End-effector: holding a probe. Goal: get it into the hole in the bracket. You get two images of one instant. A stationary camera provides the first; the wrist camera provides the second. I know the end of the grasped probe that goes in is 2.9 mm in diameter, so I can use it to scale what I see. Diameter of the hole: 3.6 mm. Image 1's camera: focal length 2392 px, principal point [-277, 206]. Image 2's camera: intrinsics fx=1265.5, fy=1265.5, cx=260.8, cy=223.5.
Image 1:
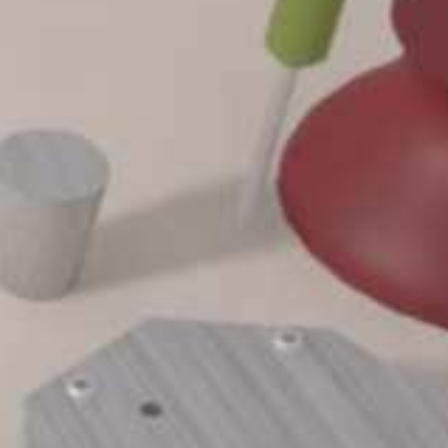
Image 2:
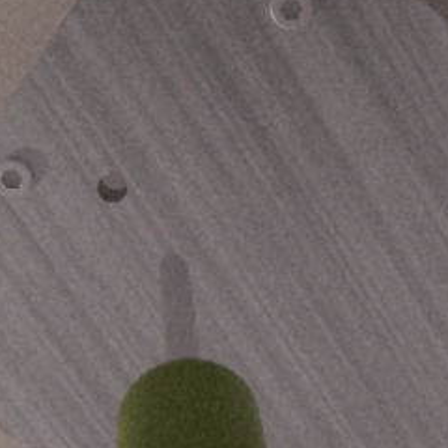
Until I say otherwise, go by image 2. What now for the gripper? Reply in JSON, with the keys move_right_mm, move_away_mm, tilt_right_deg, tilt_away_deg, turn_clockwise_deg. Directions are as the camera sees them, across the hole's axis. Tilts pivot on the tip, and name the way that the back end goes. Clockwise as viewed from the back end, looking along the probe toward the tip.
{"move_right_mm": -7.5, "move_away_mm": 7.2, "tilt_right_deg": -4, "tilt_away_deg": 2, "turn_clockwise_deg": 0}
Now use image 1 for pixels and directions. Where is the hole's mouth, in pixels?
[151, 409]
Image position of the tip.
[241, 225]
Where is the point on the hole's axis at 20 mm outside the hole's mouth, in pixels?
[167, 316]
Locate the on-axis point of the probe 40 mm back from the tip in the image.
[306, 11]
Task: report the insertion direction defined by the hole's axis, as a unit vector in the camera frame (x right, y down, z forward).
[-0.02, 0.79, 0.62]
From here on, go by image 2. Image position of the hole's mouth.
[112, 188]
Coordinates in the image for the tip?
[171, 253]
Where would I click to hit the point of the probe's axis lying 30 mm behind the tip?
[185, 398]
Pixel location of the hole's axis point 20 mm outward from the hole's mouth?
[95, 246]
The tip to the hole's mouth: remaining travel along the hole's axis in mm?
36.2 mm
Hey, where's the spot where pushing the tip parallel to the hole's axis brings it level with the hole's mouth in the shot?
[185, 146]
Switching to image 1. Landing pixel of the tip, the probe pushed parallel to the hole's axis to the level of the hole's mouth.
[208, 397]
